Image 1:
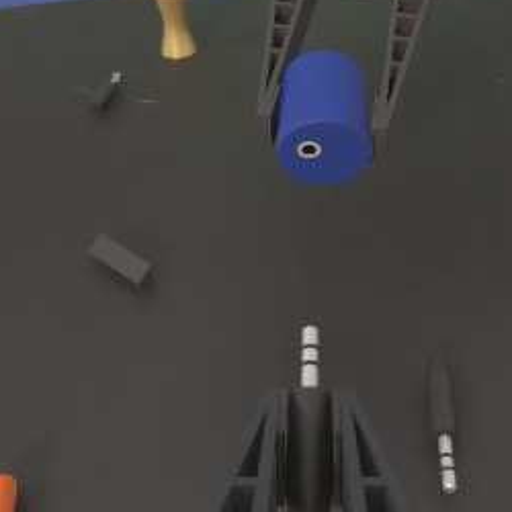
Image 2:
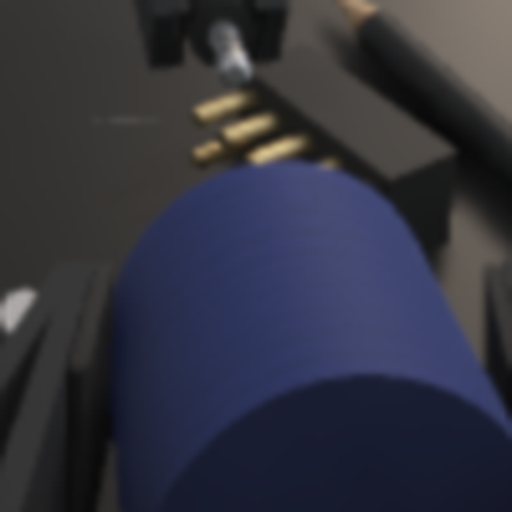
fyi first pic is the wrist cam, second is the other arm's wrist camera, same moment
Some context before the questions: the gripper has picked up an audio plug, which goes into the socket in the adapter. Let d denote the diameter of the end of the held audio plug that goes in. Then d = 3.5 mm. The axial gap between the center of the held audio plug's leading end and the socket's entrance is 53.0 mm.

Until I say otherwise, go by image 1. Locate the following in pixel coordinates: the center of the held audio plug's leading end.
(310, 328)

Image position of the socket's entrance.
(309, 149)

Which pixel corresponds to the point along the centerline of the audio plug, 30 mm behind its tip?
(309, 487)

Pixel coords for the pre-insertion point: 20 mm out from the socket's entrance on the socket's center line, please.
(308, 205)

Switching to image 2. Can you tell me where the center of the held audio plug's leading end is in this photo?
(235, 74)

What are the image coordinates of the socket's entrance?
(325, 292)

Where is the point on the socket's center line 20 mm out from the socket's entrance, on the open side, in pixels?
(285, 187)

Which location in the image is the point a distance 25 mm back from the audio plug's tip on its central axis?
(212, 7)

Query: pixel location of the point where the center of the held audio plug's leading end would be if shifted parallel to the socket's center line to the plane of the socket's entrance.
(318, 304)

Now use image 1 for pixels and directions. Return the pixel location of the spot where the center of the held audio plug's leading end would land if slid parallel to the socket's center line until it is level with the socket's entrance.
(310, 152)

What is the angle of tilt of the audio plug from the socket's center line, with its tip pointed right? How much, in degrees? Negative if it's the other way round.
0
